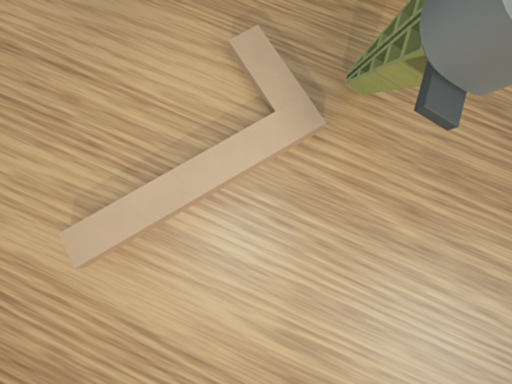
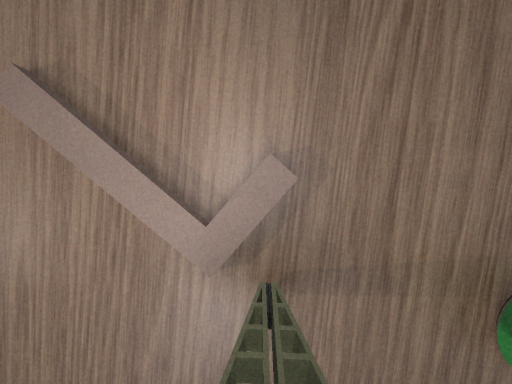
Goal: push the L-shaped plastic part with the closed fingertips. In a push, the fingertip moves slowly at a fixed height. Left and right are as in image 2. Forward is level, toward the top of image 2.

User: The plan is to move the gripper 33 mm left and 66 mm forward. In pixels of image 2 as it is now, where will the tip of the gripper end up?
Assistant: [214, 185]

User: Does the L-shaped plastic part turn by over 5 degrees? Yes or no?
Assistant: Yes
